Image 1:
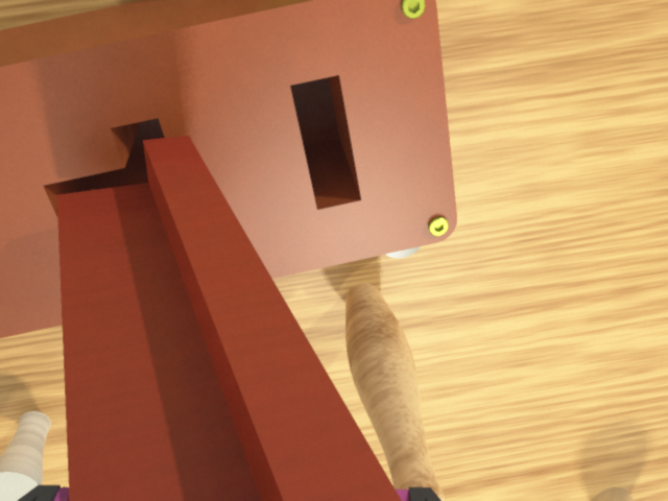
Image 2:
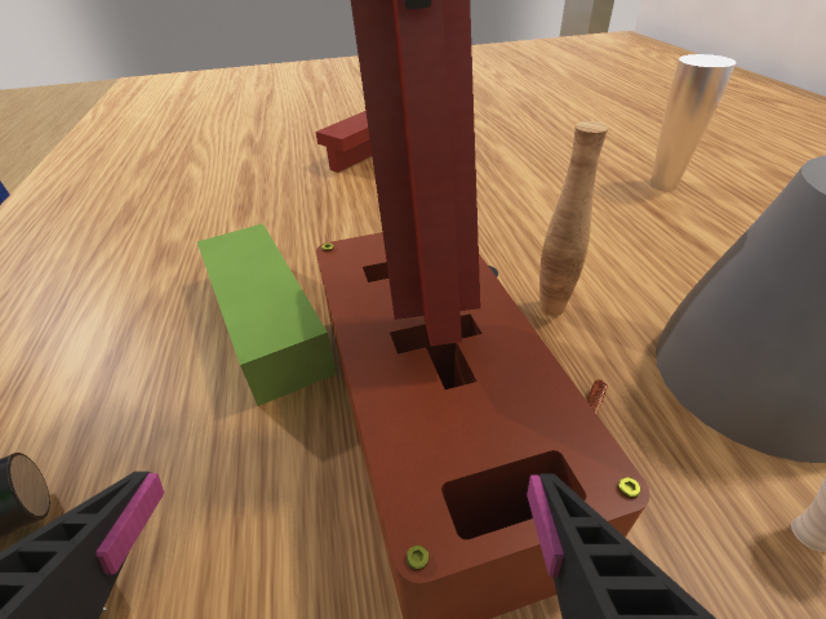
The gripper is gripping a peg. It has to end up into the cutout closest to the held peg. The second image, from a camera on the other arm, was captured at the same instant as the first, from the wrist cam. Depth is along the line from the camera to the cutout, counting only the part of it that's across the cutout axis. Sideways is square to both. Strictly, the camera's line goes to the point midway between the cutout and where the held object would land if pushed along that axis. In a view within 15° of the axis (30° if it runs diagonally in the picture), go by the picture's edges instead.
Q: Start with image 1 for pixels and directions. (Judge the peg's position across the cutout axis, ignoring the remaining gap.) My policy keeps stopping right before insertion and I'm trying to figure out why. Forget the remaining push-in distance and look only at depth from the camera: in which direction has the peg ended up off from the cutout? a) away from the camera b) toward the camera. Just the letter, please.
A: b

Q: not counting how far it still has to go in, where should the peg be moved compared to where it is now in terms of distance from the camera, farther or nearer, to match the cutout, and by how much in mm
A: farther, 3 mm

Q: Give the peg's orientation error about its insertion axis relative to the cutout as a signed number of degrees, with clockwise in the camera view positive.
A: 11°

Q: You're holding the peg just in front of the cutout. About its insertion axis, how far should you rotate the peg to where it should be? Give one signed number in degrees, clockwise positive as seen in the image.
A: -11°

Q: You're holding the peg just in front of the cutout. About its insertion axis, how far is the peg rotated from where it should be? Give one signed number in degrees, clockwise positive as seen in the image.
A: +11°

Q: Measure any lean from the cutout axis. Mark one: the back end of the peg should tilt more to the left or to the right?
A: left

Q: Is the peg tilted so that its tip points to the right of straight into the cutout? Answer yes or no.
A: no

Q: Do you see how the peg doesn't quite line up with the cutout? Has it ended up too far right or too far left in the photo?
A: It's ended up too far right.

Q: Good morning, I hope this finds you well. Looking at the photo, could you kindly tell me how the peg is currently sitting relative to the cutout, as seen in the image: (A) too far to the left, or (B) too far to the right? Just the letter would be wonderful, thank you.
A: B

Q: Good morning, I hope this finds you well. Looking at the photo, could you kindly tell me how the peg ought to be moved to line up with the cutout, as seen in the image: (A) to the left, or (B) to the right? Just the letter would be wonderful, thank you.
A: A

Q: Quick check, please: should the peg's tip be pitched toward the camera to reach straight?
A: Yes

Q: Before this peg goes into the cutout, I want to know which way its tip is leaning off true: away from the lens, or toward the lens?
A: Away from the lens

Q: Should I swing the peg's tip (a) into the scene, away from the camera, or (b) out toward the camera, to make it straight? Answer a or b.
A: b
